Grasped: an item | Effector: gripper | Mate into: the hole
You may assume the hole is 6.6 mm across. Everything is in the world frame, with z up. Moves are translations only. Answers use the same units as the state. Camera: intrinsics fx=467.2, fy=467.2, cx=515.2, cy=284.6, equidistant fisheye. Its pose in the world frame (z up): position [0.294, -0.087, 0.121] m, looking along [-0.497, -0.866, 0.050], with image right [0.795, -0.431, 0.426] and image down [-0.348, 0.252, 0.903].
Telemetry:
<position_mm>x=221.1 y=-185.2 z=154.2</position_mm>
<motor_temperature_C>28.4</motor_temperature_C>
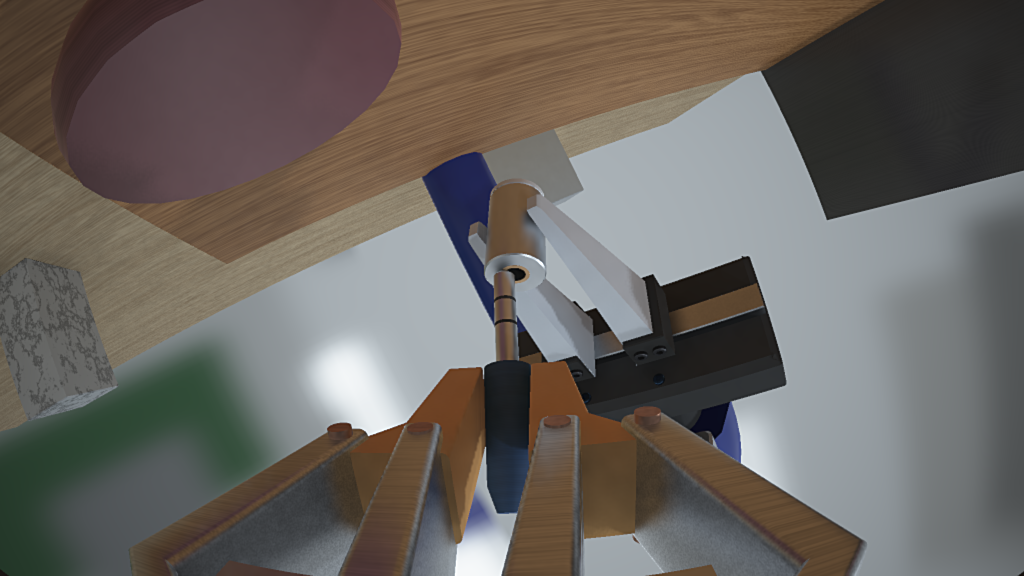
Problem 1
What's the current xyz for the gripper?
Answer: x=221.1 y=-185.2 z=154.2
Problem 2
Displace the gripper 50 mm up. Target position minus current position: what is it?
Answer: x=0.0 y=0.0 z=50.0
